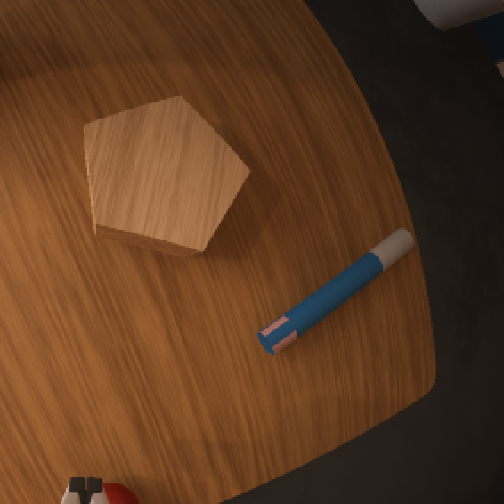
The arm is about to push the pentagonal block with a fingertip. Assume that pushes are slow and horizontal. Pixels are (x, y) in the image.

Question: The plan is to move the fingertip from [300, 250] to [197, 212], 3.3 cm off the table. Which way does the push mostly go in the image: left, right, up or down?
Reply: left

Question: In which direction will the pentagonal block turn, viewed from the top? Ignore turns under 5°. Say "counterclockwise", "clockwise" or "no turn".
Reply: clockwise
